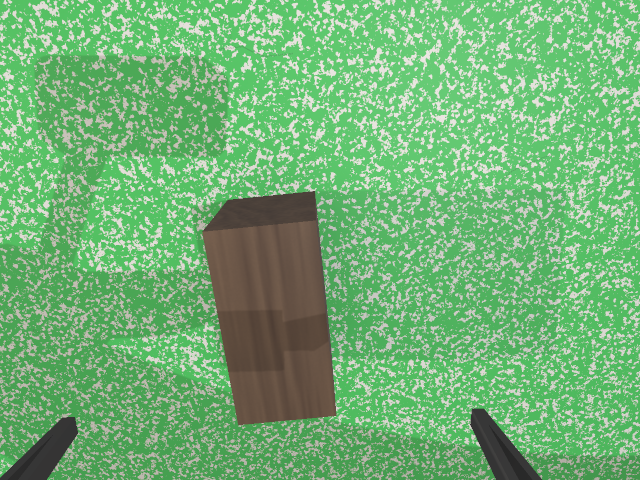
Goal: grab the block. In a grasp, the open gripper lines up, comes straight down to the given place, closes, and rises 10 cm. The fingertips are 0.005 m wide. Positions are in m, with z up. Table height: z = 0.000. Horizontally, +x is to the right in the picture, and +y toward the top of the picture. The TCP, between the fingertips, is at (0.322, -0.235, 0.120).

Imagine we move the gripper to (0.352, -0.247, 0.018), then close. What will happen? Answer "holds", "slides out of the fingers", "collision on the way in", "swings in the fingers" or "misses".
collision on the way in

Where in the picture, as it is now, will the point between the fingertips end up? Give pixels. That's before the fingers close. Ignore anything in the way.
(357, 290)
